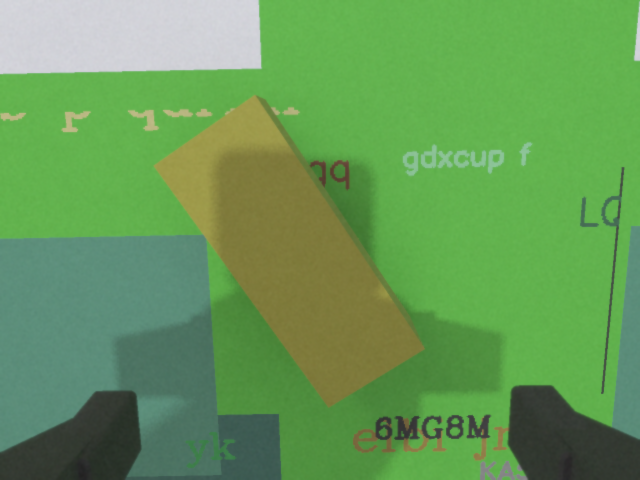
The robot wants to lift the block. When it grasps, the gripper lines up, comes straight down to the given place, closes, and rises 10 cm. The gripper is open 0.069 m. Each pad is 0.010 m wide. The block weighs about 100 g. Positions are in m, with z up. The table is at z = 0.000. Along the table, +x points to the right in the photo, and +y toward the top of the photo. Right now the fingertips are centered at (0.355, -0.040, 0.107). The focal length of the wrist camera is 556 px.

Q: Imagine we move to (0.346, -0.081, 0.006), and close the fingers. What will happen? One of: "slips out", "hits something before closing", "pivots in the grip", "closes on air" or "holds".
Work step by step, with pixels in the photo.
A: Open fingertips: (206, 380) and (387, 377)
Their height above the table: 0.006 m
Way in: clear.
The fingers overlap it by 0.026 m from their tips.
They meet a corner or a slope.
That's too steep for friction to hold.
Answer: slips out

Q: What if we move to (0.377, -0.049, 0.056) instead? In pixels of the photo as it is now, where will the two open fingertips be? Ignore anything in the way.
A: (278, 353) and (524, 350)

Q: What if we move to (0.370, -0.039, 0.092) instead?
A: (233, 377) and (556, 373)

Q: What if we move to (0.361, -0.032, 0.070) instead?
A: (207, 312) and (482, 308)

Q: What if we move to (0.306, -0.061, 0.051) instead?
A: (37, 384) and (271, 381)
